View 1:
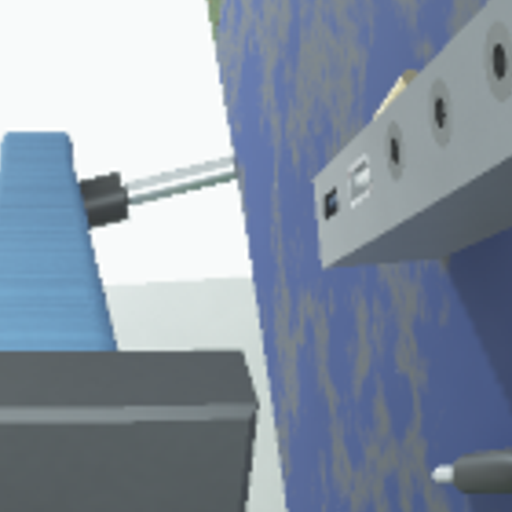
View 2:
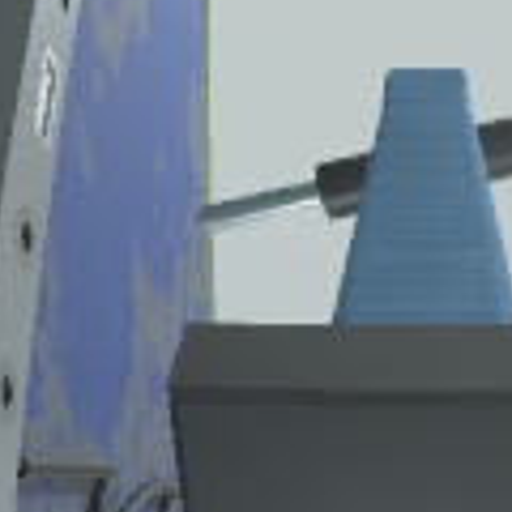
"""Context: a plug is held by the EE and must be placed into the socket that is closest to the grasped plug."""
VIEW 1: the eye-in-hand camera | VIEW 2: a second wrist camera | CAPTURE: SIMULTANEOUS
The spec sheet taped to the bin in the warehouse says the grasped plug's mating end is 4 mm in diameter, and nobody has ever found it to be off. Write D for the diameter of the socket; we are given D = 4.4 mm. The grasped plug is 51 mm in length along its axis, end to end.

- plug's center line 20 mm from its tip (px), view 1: (112, 198)
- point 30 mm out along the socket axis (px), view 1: (208, 163)
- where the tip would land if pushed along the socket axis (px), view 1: (393, 156)
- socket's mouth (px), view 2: (26, 236)
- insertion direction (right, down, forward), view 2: [-1.00, 0.05, 0.02]
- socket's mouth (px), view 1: (394, 151)
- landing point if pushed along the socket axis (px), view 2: (26, 226)
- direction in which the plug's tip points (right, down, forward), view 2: [-0.97, 0.25, 0.08]
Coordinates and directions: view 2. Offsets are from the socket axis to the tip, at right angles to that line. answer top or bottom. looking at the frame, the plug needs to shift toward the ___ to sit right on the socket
bottom
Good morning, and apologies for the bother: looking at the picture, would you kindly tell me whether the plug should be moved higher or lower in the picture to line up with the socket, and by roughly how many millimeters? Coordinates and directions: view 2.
Lower, by 1.4 mm
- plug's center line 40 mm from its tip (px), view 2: (483, 153)
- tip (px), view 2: (200, 221)
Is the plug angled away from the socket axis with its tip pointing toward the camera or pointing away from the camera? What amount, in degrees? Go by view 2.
away, 5.3°
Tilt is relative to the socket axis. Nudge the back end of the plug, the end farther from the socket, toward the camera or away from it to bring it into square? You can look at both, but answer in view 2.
Away from it
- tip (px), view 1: (237, 166)
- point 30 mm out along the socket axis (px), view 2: (234, 230)
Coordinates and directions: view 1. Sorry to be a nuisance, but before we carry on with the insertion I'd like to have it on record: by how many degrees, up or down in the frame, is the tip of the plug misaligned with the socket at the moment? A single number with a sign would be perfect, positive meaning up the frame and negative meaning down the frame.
+10.8°
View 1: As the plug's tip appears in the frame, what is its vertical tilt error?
Tip tilted up
